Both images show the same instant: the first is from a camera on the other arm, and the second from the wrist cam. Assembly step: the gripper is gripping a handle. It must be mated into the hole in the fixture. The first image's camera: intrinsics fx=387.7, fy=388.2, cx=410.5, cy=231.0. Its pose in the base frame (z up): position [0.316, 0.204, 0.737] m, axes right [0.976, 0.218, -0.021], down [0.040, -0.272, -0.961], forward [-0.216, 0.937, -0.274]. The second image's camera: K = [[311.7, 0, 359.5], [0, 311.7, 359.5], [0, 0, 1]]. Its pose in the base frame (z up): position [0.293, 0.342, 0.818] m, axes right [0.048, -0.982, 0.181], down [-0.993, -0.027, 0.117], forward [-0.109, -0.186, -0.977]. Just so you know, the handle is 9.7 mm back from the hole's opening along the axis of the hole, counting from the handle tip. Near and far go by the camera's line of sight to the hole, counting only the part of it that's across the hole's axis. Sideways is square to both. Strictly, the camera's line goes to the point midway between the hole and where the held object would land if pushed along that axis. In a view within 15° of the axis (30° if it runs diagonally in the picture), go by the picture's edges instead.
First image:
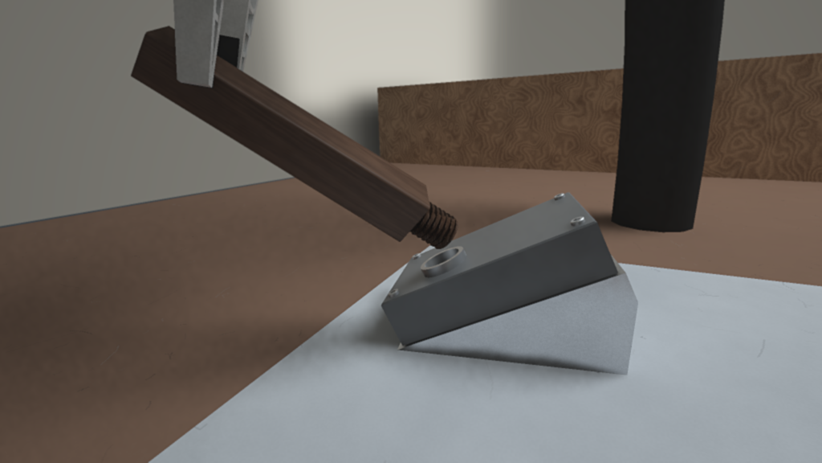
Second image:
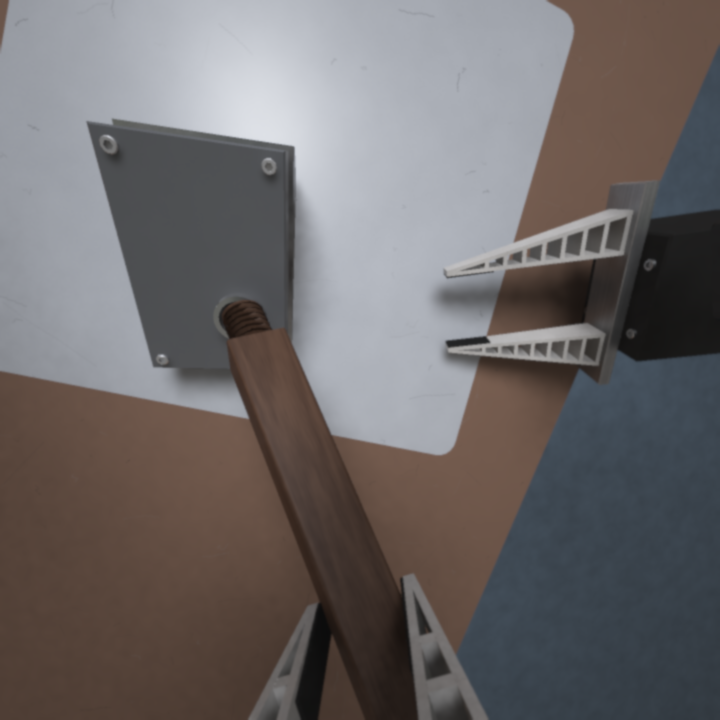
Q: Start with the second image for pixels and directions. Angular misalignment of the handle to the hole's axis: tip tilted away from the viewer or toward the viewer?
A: toward

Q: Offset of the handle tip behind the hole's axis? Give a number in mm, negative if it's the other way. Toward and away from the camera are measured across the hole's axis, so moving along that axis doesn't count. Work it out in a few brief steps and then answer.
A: The second image: tip at (242, 313), hole at (240, 320)
The first image: tip at (446, 234), hole at (441, 257)
Let g be the gap along the axis, d the offset away from the second image's camera, and s the offset to the right in the second image
s ≈ -0.2 mm
In the second image it looks -2.9 mm out along the axis: 0.47 g + 0.88 d = -2.9
In the first image it looks 8.1 mm out along the axis: 0.97 g + 0.15 d - 0.19 s = 8.1
Solving: g = 9.6 mm, d = -8.4 mm
Answer: -8.4

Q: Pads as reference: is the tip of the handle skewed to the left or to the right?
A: left

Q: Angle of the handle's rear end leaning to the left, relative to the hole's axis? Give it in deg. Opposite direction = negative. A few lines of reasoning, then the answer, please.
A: Tip at (242, 313)
50 mm back along its center line: (288, 426)
If it were straight, that would be at (208, 394)
The difference has a component of 91.2 px to the right
At about 3.55 px/mm, that's 91.2 / 3.55 = 25.7 mm
Its rear end leans asin(25.7 / 50) = 31° that way, so its tip points to the left
Answer: -31
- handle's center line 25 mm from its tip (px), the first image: (400, 205)
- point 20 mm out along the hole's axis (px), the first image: (422, 218)
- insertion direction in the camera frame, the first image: [0.45, 0.88, 0.15]
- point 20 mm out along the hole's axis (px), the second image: (230, 343)
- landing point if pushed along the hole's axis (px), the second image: (246, 303)
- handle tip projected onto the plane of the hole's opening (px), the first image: (456, 253)

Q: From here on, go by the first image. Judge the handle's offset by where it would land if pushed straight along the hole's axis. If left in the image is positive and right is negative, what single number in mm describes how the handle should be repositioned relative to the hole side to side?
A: +6.7 mm

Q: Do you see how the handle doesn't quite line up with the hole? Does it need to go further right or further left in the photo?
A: It needs to go further left.
